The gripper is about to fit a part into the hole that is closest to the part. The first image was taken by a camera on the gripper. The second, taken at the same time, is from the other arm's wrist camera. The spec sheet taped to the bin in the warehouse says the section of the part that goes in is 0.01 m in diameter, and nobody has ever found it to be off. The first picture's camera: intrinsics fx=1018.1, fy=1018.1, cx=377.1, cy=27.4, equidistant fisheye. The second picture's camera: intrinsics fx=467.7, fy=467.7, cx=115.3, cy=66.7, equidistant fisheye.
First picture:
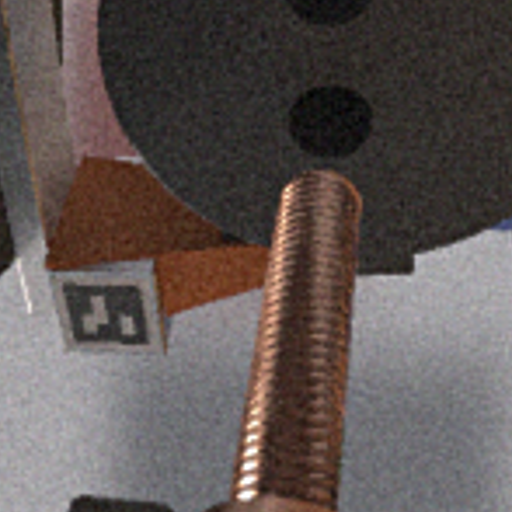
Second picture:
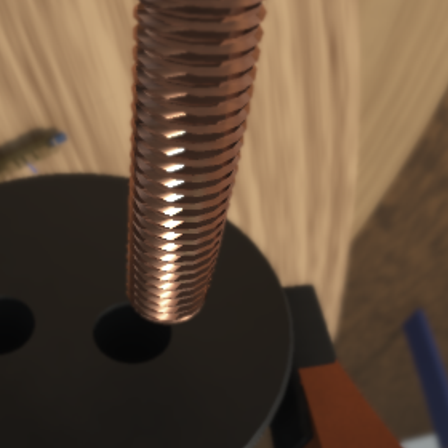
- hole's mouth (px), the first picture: [330, 122]
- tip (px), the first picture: [320, 200]
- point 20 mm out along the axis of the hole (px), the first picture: [339, 214]
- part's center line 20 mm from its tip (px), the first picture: [306, 310]
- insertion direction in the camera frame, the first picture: [-0.09, -0.45, 0.89]
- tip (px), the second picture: [166, 291]
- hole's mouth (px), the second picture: [132, 331]
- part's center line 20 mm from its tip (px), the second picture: [182, 176]
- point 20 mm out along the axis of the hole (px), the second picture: [135, 234]
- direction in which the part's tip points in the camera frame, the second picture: [0.00, 0.86, 0.51]
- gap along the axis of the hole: 11.6 mm
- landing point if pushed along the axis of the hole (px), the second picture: [160, 341]
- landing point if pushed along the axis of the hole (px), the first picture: [317, 148]
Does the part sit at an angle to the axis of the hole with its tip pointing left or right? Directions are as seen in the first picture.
right
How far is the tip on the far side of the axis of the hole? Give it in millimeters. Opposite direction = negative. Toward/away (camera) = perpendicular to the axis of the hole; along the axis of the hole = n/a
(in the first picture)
3.9
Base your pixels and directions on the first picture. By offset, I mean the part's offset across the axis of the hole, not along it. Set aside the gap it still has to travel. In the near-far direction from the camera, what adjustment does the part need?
Move it nearer the camera.
